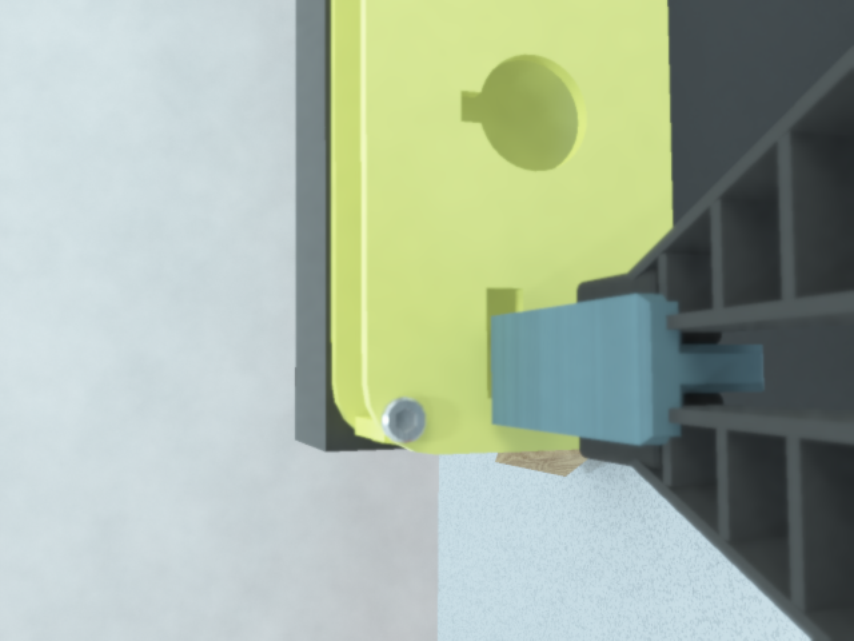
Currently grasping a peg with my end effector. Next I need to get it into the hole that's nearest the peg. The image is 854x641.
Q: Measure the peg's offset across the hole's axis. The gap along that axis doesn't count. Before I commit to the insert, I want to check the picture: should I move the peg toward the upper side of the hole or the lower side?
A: Move it toward the upper side in the picture.
